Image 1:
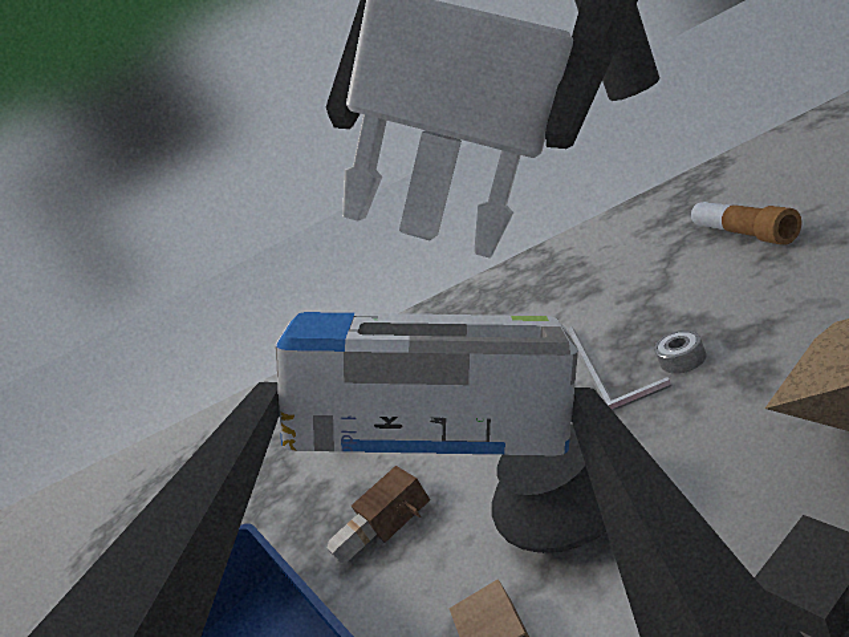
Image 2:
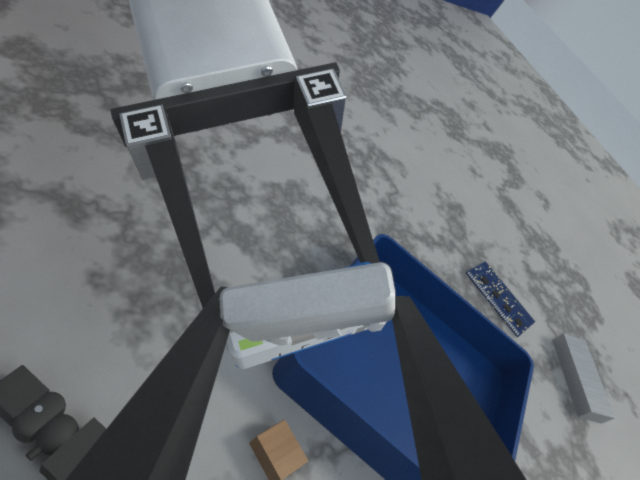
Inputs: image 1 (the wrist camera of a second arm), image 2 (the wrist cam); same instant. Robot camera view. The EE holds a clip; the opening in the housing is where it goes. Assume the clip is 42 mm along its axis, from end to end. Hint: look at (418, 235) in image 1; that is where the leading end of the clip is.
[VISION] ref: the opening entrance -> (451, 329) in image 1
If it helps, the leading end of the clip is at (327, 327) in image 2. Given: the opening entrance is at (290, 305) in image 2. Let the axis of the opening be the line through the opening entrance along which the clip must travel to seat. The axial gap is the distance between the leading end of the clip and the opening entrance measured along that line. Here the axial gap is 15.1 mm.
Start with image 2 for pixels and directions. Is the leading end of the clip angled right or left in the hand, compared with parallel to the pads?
Right
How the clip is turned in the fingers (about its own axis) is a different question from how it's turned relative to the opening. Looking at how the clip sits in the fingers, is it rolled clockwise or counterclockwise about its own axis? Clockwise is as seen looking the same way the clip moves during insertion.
Counterclockwise
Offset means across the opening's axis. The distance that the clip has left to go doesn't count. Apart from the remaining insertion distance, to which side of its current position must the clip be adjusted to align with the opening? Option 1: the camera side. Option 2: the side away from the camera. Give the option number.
2
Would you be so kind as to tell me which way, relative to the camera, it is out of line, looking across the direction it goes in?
Toward the camera
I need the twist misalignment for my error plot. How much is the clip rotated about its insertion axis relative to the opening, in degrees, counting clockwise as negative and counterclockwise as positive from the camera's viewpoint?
-11°
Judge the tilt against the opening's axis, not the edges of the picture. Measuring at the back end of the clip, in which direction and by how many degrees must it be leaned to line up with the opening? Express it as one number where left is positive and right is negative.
-11°
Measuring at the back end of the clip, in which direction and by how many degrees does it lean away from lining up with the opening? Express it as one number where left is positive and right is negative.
+11°
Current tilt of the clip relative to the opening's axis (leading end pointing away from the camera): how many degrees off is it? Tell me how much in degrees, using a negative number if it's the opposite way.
7
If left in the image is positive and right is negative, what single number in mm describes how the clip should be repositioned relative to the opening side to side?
+13 mm
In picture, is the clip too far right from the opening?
Yes
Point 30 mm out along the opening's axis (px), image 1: (456, 166)
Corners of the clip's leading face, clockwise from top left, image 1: (341, 216), (351, 213), (493, 253), (490, 258)
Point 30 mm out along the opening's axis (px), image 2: (292, 273)
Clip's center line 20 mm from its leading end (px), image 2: (318, 314)
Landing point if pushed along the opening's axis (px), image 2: (323, 339)
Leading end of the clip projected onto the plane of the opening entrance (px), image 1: (417, 307)
